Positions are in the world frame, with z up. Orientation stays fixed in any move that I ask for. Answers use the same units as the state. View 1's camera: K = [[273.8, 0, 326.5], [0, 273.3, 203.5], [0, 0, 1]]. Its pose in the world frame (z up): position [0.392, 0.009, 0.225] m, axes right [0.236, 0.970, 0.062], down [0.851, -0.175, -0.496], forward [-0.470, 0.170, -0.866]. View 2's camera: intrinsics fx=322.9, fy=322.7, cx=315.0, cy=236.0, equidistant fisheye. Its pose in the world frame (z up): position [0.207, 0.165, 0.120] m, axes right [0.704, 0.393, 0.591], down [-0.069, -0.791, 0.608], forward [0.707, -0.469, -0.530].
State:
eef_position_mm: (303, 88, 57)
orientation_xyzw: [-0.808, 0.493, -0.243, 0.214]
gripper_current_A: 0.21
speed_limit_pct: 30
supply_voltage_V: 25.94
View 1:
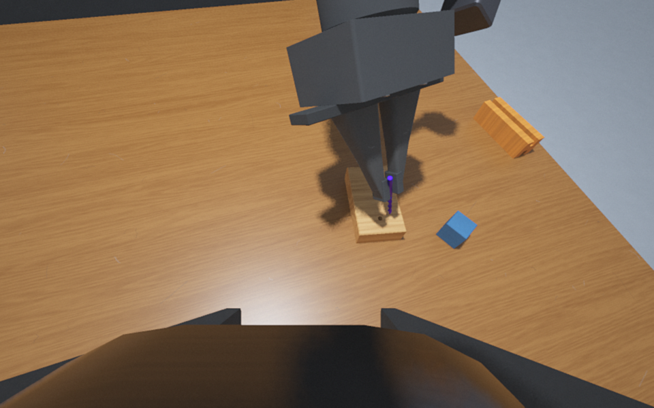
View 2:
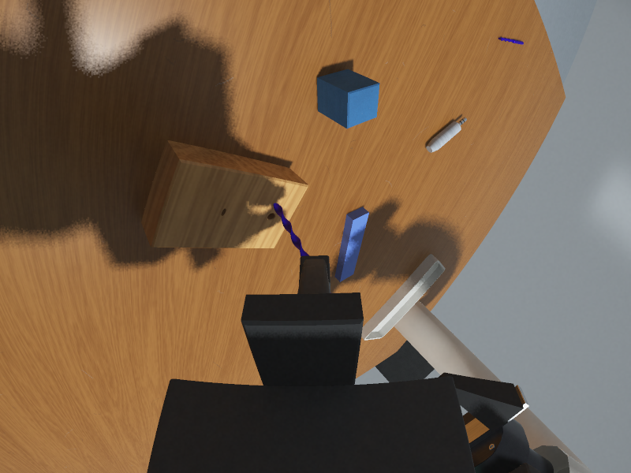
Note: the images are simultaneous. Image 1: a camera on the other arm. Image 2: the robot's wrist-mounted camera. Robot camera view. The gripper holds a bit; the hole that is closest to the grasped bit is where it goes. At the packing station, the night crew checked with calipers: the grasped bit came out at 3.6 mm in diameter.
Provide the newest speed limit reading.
30%
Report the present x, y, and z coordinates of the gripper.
(303, 88, 57)
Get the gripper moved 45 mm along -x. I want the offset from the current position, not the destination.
(-45, 0, 0)
